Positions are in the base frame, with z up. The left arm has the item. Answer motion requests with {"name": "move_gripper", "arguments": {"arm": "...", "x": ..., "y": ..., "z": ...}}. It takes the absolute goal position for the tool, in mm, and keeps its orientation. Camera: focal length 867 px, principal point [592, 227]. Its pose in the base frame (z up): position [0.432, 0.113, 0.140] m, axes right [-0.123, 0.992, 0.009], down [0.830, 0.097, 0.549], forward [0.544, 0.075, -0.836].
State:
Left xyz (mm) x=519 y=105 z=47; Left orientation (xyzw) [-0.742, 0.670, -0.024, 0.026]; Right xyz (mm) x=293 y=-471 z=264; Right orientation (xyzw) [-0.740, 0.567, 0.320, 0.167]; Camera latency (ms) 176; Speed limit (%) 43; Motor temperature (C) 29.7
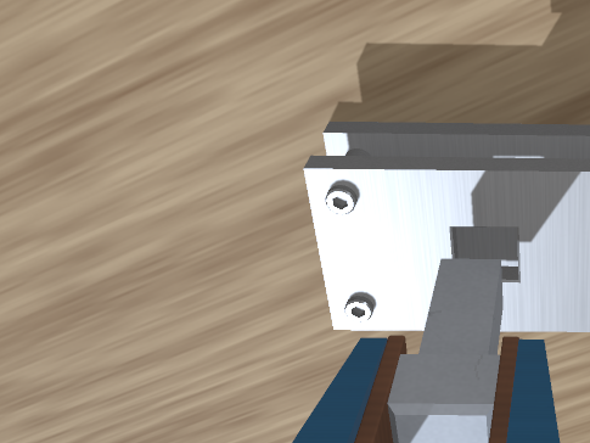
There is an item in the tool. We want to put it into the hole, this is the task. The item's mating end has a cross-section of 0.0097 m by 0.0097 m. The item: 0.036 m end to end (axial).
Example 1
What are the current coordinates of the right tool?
x=293 y=-471 z=264
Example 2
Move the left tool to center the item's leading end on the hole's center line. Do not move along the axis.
{"name": "move_gripper", "arguments": {"arm": "left", "x": 519, "y": 106, "z": 47}}
